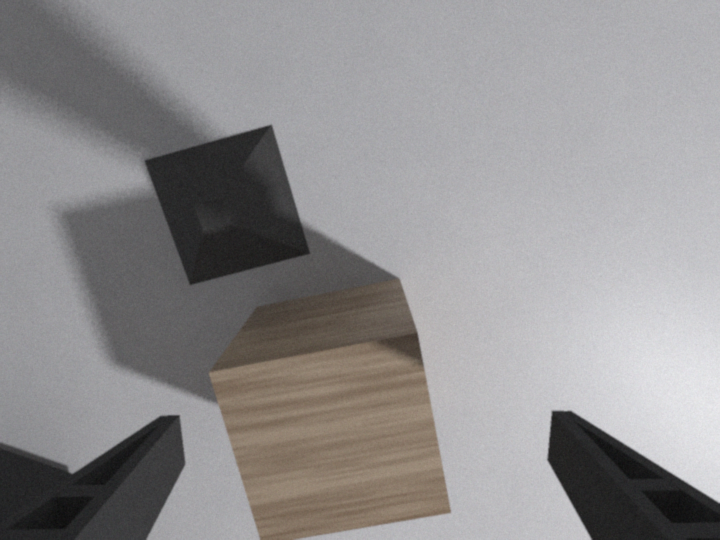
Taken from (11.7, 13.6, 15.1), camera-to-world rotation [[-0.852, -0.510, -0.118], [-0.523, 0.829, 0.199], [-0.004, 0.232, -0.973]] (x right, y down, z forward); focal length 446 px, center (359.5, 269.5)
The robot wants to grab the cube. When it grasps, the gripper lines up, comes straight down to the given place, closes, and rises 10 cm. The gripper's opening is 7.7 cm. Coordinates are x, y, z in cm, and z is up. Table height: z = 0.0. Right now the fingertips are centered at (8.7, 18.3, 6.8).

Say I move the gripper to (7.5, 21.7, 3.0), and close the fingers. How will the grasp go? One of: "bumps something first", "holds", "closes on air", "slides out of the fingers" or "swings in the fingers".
holds

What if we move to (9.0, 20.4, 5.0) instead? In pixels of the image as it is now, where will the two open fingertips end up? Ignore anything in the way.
(165, 455) and (465, 452)

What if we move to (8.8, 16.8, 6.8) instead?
(213, 379) and (593, 374)

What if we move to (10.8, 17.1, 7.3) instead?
(102, 357) and (515, 352)

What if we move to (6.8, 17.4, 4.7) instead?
(297, 399) and (600, 395)

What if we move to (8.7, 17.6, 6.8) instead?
(197, 414) and (570, 409)

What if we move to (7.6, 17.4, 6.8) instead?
(250, 431) and (619, 427)
